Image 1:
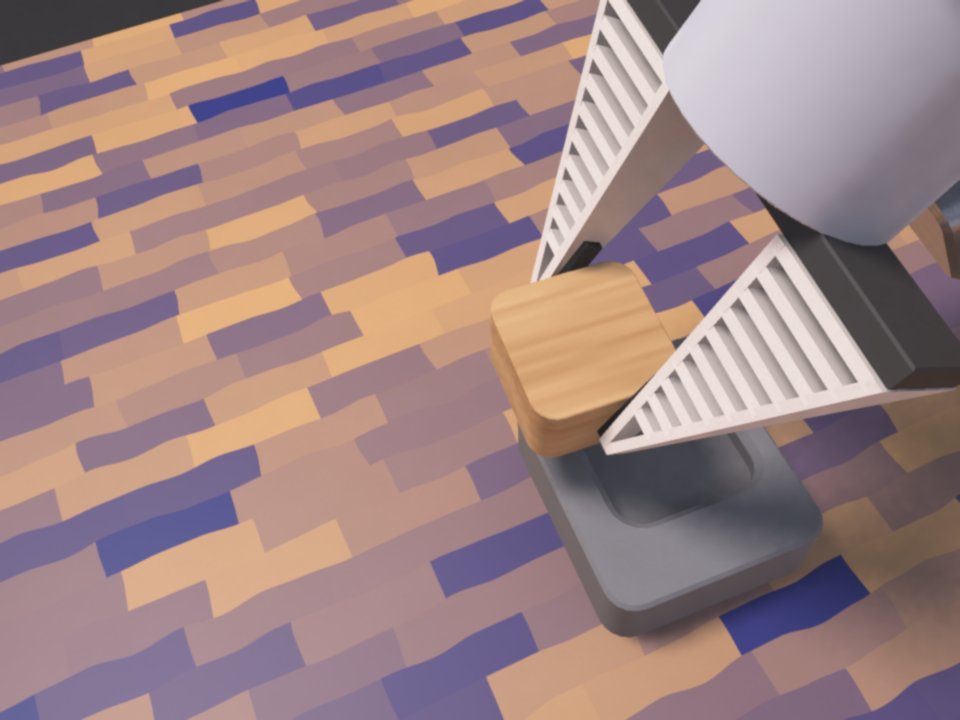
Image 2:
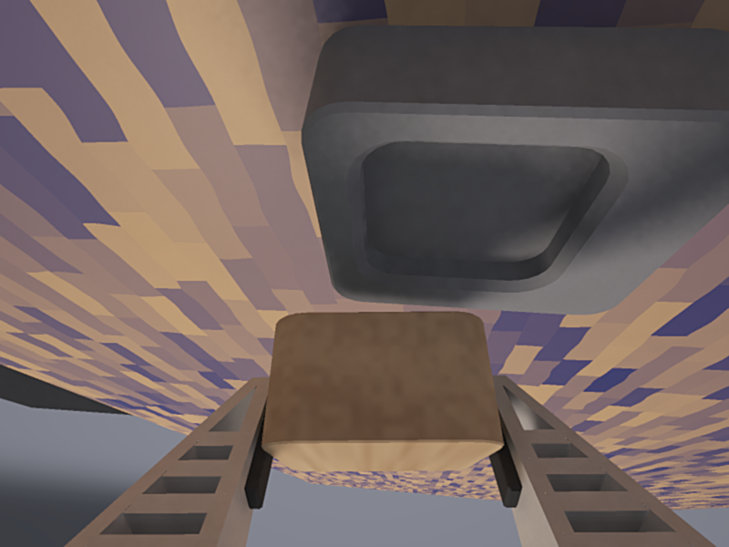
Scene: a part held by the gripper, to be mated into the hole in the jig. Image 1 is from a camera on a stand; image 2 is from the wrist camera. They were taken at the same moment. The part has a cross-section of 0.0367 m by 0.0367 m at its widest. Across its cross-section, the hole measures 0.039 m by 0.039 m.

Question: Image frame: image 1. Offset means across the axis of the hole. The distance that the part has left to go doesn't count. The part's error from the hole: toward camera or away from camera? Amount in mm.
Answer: Away from camera, 3 mm.
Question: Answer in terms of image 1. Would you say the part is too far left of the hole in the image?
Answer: Yes
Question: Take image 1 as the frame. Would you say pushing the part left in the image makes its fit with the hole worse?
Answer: Yes
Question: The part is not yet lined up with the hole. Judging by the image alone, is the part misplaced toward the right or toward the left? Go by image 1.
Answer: Toward the left
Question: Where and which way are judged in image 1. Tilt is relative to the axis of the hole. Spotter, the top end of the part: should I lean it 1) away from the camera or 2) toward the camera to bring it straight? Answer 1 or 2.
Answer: 1
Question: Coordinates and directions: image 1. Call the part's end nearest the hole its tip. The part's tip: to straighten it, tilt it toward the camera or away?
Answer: Toward, by 4°.
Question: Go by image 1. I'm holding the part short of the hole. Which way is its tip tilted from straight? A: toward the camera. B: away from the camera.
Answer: B
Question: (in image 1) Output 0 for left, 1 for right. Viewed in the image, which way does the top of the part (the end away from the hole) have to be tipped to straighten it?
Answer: 0
